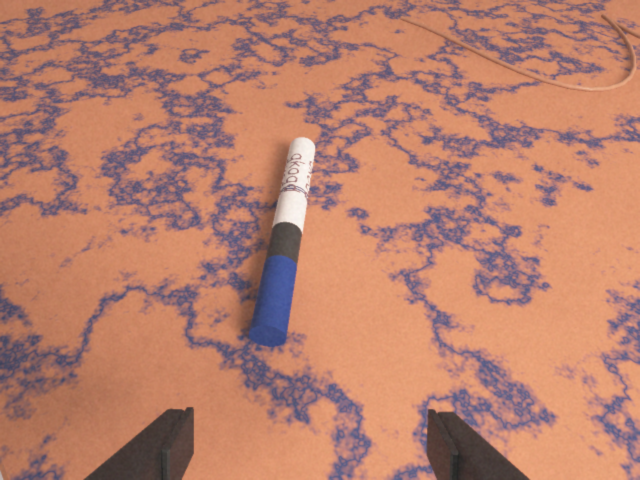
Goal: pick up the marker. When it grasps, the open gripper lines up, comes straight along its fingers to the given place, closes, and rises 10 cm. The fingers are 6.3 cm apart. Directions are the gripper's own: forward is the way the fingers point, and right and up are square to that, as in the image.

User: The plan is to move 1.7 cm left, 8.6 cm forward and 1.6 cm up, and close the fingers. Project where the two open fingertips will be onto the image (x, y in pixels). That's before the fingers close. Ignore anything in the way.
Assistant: (202, 300) and (345, 301)

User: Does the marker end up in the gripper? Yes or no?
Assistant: Yes
